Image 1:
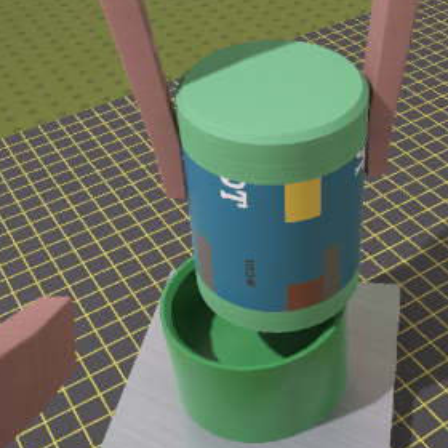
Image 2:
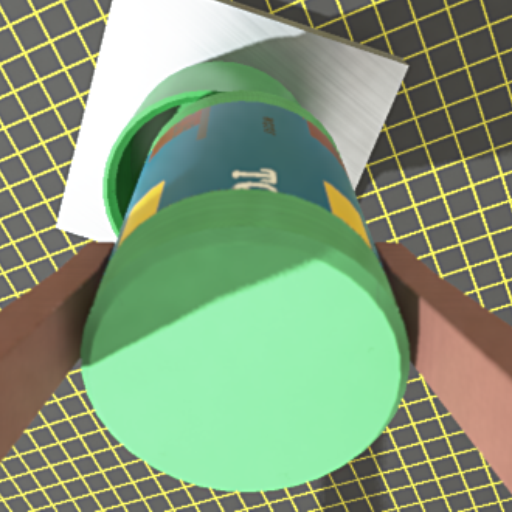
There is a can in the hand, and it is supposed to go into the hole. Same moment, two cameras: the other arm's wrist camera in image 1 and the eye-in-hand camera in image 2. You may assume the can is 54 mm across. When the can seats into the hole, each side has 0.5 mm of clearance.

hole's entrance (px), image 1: (253, 296)
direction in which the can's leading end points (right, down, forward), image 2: [0.03, -0.37, 0.93]
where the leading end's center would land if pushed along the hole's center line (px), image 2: (244, 179)
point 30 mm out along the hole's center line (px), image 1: (244, 227)
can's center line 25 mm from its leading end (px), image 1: (276, 218)
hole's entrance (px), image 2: (210, 197)
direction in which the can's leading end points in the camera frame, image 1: [0.00, 0.79, 0.61]
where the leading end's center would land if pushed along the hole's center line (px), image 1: (278, 280)
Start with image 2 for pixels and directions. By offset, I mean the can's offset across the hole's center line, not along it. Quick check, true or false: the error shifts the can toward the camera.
True
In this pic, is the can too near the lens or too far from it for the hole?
Too near
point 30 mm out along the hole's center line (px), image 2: (198, 249)
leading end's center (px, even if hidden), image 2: (243, 183)
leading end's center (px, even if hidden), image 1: (278, 274)
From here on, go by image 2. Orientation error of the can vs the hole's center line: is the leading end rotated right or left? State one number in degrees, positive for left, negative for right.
2.8
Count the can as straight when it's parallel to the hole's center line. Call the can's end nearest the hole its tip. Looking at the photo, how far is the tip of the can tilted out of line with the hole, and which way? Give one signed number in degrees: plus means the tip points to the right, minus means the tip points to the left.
-2.8°
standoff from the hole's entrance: 2.6 mm
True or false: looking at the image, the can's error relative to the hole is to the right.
True
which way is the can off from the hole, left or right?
right
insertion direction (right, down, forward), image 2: [0.07, -0.34, 0.94]
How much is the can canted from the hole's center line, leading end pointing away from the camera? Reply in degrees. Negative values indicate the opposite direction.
-1.3
